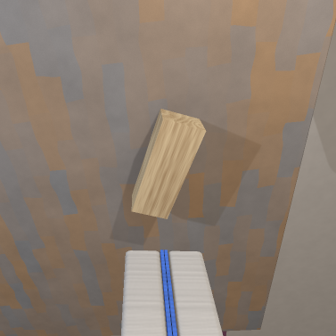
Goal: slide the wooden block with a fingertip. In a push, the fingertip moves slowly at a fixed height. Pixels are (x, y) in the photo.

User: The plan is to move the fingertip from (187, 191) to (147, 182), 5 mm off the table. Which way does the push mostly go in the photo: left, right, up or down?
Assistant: left

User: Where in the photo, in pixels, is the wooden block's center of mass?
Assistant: (164, 167)

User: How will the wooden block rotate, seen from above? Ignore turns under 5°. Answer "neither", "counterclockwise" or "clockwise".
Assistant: clockwise
